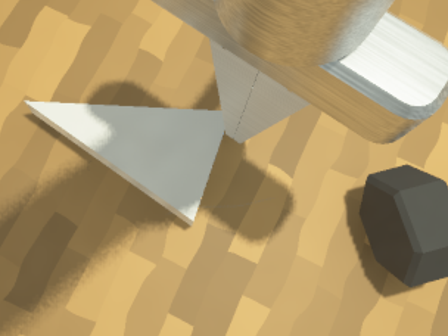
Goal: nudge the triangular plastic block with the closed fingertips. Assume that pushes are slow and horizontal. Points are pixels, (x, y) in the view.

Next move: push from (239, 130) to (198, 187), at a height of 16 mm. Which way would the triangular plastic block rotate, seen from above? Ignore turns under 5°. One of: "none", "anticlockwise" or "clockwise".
clockwise
